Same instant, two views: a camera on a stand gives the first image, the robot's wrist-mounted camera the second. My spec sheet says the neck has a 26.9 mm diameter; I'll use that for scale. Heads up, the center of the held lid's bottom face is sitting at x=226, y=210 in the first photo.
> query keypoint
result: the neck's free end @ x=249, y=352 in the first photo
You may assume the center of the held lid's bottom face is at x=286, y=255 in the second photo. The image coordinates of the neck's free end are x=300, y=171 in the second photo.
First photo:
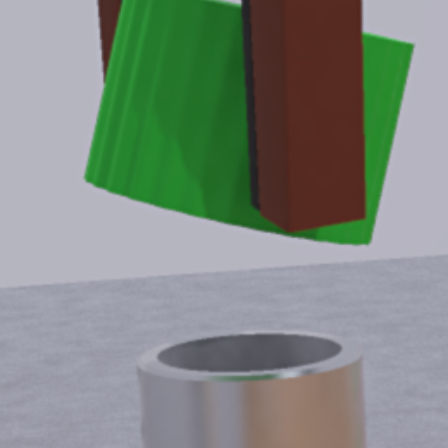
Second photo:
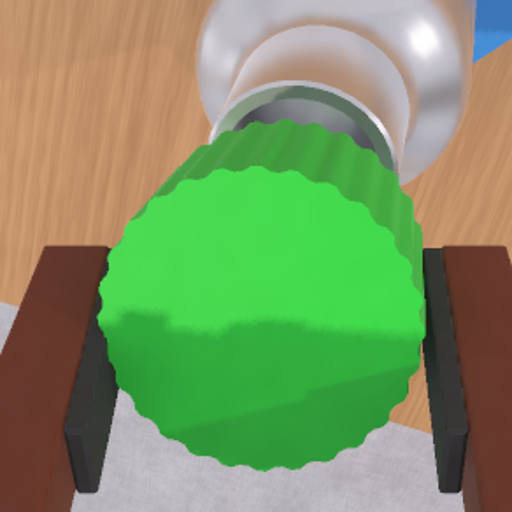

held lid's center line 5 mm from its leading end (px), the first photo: x=235, y=169
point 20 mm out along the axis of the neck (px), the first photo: x=239, y=185
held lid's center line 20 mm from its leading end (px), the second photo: x=264, y=312
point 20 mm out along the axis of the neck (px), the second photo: x=275, y=251
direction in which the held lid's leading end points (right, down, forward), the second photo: [0.09, -0.33, 0.94]
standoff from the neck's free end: 17 mm
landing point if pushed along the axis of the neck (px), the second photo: x=307, y=185
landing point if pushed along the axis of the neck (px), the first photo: x=235, y=355

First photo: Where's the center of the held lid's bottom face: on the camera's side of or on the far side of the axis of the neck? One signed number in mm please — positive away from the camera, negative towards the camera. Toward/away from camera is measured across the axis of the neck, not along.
-2

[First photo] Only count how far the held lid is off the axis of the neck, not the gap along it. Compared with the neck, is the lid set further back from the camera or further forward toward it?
Further forward

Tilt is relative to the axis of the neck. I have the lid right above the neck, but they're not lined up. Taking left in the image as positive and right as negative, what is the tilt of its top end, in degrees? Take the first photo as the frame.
-16°

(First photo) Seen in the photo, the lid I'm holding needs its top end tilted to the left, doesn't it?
Yes

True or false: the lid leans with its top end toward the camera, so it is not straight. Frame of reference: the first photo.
False
